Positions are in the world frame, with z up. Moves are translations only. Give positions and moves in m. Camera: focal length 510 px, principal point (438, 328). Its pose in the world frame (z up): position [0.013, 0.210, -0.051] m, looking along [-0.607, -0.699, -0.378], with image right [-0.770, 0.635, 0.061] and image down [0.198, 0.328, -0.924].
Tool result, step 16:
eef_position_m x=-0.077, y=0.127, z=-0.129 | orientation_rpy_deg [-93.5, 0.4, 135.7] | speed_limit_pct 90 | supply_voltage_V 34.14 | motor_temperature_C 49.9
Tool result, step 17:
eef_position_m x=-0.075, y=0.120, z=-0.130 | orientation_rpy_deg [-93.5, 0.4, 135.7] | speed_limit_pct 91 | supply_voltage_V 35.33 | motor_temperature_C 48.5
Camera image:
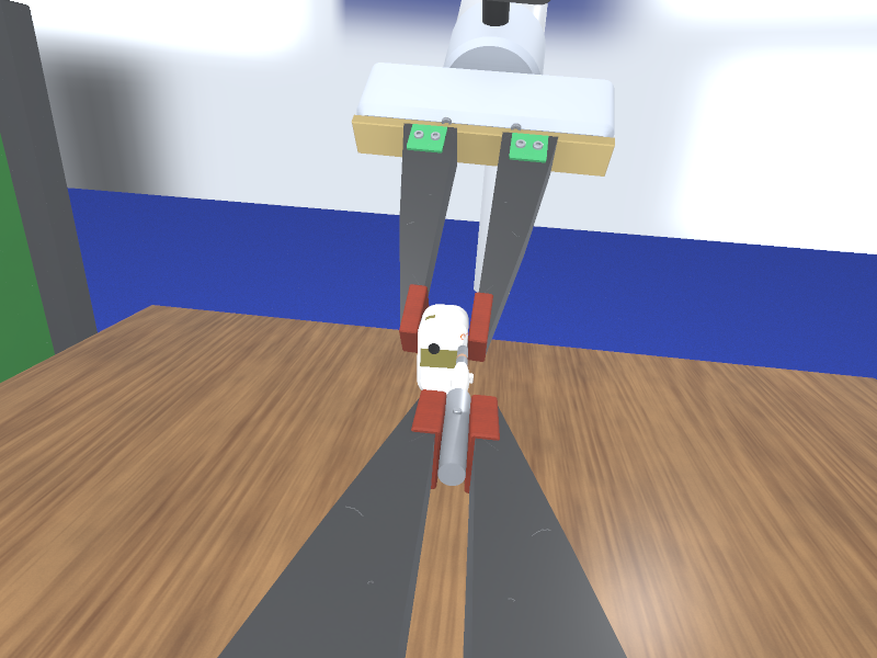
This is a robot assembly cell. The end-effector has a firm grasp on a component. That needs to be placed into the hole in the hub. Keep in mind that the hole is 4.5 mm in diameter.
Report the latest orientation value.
[-93.5, 0.4, 135.7]

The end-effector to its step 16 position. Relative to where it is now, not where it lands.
x=-0.002, y=0.007, z=0.001

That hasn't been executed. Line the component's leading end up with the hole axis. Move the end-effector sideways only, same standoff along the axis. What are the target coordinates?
x=-0.067, y=0.113, z=-0.131
